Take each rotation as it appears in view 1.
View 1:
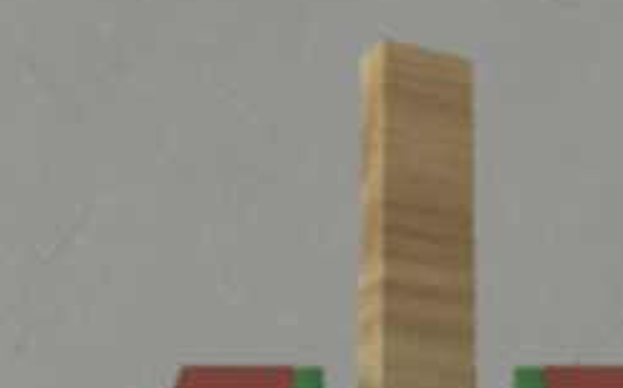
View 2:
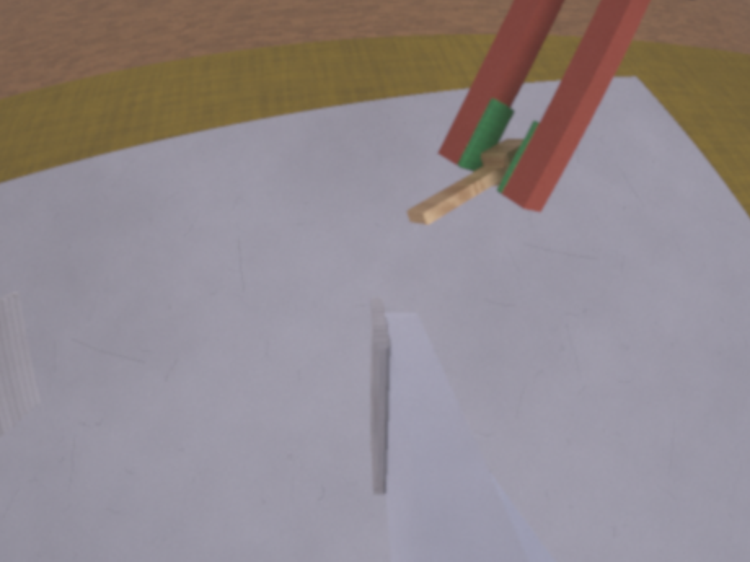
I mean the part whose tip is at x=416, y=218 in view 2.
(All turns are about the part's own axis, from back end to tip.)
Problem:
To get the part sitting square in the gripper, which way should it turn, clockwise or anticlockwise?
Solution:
anticlockwise

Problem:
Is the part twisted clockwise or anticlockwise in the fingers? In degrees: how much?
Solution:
clockwise, 29 degrees
